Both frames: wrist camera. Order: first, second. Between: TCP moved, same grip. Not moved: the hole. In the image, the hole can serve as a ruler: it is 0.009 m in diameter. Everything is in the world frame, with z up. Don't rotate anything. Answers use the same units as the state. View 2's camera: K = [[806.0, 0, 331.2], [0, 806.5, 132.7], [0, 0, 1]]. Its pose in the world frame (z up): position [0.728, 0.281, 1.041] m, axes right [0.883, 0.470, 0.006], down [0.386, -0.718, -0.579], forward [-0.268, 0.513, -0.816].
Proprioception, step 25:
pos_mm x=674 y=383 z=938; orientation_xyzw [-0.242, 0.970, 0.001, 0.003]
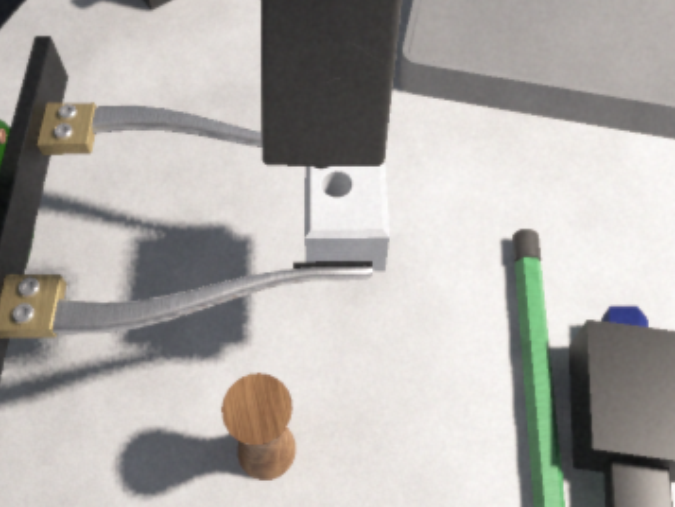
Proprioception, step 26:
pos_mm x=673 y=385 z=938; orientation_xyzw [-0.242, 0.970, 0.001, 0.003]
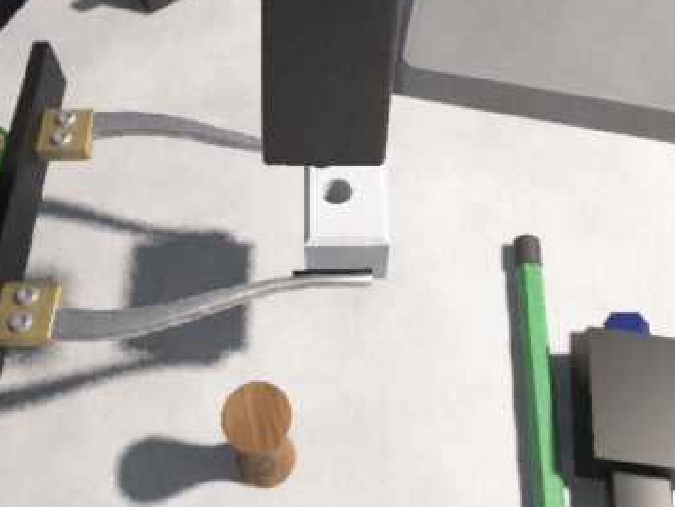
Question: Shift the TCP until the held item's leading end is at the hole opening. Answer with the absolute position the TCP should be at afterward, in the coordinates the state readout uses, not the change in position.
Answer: x=675 y=391 z=913
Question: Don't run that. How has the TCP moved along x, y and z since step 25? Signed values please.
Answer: x=-1 y=2 z=0
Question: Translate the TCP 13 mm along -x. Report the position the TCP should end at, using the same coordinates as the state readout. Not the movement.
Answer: x=660 y=385 z=938
